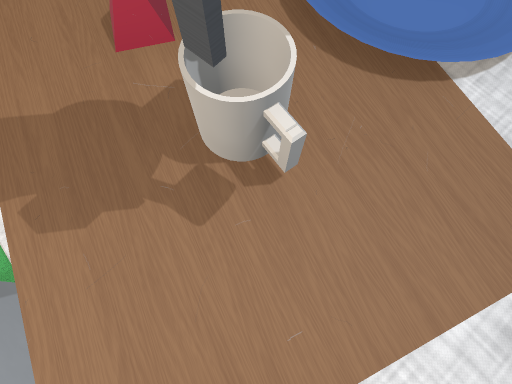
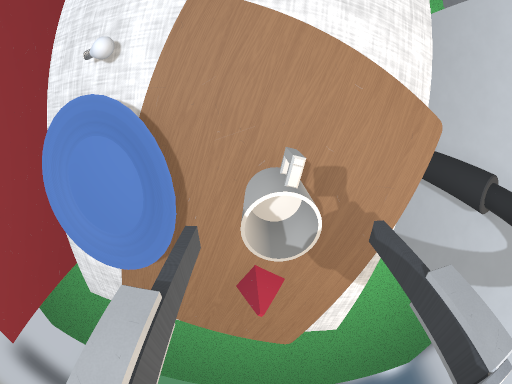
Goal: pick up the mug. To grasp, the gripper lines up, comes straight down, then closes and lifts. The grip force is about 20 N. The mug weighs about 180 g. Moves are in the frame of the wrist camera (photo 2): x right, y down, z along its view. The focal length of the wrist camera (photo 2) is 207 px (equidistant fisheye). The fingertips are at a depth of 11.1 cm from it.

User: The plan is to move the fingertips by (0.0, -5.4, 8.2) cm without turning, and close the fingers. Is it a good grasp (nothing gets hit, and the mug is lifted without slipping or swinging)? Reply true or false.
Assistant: true

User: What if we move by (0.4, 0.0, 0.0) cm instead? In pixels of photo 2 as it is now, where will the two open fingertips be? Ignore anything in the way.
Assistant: (206, 236) and (376, 230)
